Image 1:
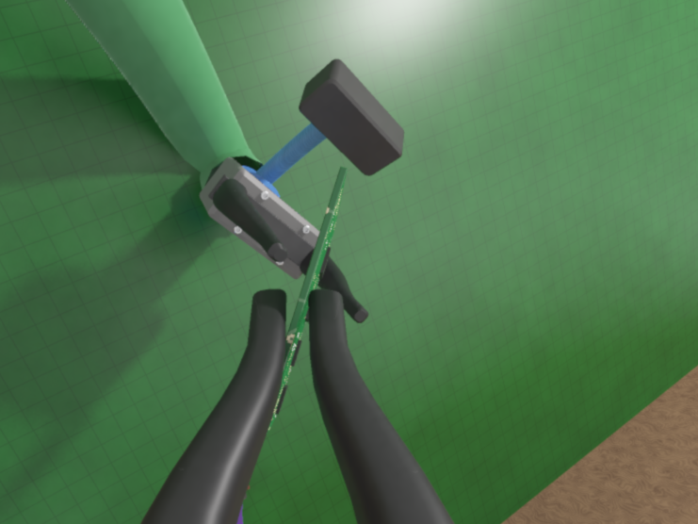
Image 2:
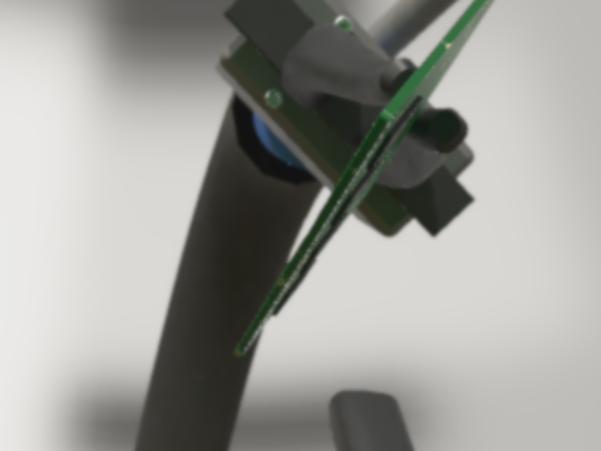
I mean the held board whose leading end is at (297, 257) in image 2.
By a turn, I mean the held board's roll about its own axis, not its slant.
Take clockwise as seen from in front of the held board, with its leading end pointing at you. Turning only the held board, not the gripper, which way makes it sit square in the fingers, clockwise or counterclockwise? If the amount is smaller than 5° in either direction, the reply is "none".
clockwise
